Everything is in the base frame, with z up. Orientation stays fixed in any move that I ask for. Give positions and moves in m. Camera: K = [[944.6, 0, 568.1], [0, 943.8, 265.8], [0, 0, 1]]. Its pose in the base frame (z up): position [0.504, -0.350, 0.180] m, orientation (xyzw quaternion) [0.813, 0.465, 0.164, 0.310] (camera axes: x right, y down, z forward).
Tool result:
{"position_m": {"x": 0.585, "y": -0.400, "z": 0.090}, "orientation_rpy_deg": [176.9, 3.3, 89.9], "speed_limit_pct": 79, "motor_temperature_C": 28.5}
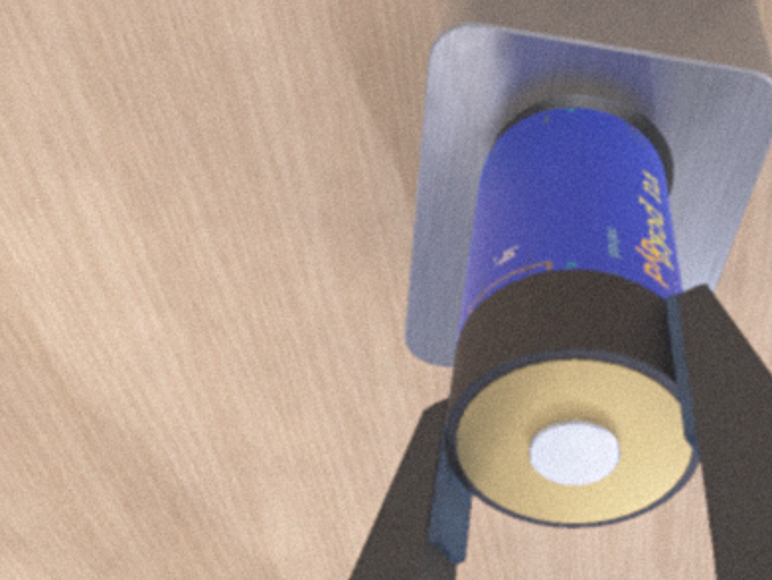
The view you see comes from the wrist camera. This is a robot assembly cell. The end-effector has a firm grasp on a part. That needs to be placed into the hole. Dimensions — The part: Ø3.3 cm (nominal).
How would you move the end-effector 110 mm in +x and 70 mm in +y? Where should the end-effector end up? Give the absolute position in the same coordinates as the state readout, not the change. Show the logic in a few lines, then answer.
Now at {"x": 0.585, "y": -0.400, "z": 0.090}
Move by {"x": 0.110, "y": 0.070, "z": 0.000}
x: 0.585 + 0.110 = 0.695
y: -0.400 + 0.070 = -0.330
z: 0.090 + 0.000 = 0.090
Answer: {"x": 0.695, "y": -0.330, "z": 0.090}
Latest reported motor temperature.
28.5 C
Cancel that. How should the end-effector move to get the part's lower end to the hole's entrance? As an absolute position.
{"x": 0.588, "y": -0.400, "z": 0.083}
